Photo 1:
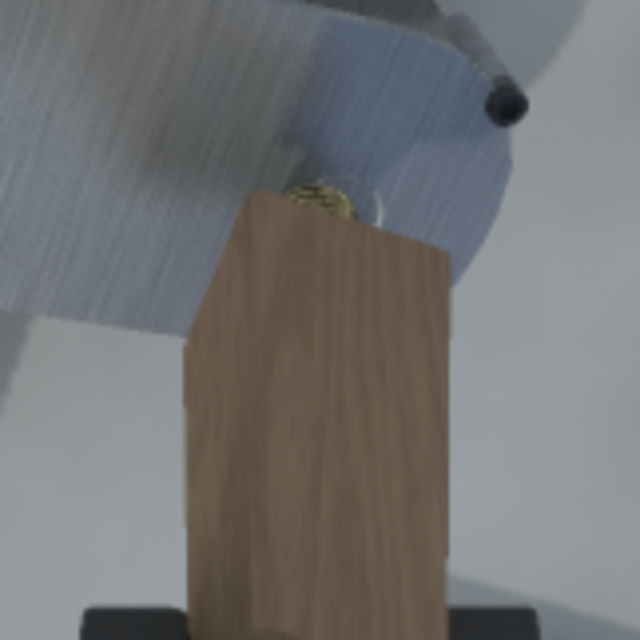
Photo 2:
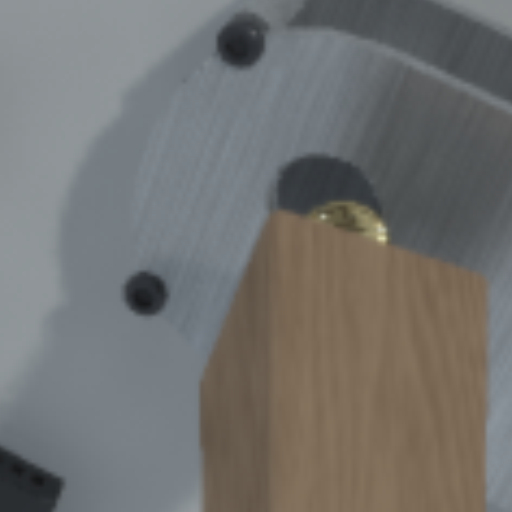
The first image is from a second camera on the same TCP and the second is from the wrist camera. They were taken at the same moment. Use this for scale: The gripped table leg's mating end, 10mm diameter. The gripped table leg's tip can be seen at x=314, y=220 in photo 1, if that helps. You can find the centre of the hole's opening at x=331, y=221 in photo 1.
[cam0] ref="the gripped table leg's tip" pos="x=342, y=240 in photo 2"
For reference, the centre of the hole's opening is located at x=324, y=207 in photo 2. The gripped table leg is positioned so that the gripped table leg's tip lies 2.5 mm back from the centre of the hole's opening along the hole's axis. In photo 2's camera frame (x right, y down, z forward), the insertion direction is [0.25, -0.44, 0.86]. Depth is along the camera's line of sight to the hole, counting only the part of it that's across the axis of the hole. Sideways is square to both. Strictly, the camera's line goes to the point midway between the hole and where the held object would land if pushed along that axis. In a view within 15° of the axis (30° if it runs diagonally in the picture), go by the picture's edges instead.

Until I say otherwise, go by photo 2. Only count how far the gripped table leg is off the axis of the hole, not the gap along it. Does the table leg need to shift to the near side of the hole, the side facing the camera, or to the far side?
near
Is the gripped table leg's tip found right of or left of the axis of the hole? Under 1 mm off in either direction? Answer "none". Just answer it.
Right
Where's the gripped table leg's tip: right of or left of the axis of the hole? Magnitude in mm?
Right, 3 mm
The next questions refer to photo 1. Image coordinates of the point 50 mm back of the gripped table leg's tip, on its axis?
x=315, y=514
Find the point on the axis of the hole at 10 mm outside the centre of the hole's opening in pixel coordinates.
x=355, y=272
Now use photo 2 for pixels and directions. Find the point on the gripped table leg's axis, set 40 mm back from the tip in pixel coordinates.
x=341, y=489
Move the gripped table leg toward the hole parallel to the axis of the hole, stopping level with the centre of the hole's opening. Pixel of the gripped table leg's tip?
x=348, y=230
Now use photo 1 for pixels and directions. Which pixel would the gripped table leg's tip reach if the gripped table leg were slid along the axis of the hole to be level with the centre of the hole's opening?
x=308, y=208
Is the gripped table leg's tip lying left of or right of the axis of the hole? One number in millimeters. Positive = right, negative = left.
-2
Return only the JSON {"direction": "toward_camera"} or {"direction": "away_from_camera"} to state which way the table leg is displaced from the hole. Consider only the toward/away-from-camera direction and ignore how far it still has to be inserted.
{"direction": "toward_camera"}
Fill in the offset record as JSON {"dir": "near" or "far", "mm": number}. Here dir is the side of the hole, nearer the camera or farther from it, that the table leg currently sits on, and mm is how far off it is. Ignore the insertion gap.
{"dir": "near", "mm": 3}
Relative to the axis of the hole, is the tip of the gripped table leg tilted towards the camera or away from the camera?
Away
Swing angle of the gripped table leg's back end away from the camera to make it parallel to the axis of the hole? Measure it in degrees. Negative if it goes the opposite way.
9
